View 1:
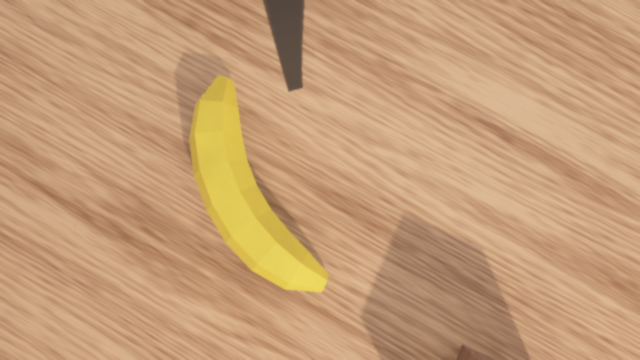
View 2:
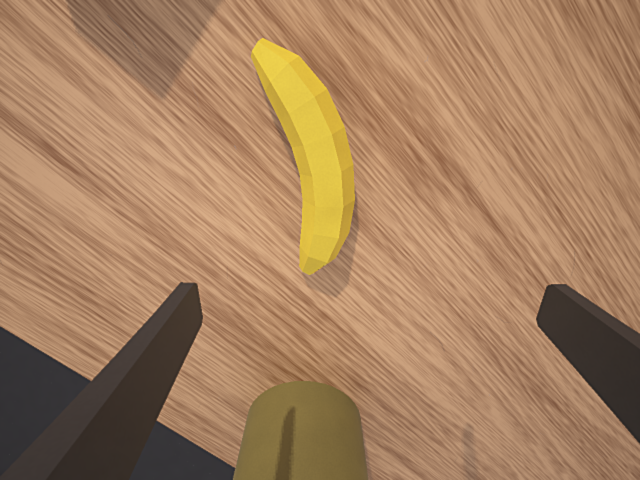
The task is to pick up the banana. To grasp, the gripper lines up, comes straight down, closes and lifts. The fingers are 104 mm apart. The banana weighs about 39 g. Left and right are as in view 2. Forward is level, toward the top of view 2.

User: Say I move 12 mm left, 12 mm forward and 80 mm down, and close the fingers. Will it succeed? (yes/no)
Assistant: yes
